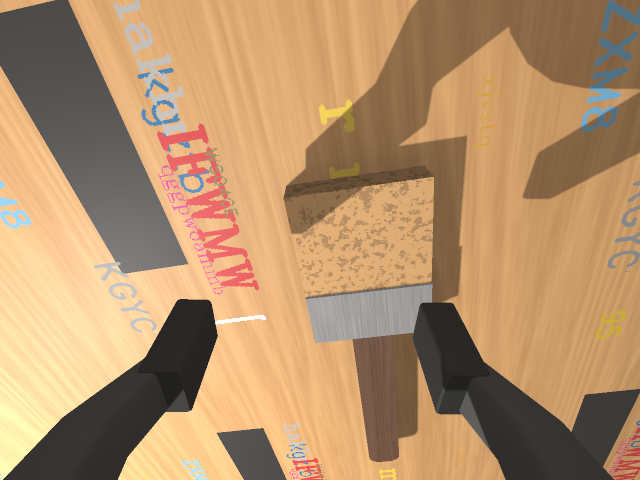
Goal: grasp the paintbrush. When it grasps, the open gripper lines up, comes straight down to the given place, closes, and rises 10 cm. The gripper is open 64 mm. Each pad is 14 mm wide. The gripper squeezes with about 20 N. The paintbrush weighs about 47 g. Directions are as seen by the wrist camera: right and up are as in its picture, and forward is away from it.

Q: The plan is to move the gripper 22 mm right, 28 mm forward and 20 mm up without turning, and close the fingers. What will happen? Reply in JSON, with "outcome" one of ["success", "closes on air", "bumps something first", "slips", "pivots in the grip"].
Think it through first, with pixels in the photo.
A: Open fingertips: [290, 252] and [448, 255]
Their height above the table: 6 mm
Way in: clear.
The fingers overlap it by 6 mm from their tips.
Width at the pads: 53 mm
Once gripped, the pads press on it about 10° from head-on.
Weight: about 47 g
Center of mass: [370, 324], 39 mm horizontally from the middle of where it's gripped
The pads can hold that.
Answer: {"outcome": "success"}

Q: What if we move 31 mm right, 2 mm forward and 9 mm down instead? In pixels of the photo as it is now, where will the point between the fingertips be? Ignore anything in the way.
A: [411, 346]

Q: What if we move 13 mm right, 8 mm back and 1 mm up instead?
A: [359, 324]

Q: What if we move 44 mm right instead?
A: [453, 320]

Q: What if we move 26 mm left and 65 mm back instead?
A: [98, 447]

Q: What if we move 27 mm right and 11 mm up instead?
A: [400, 285]

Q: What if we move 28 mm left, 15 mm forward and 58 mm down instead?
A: [239, 470]

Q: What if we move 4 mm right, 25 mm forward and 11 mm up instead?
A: [325, 276]
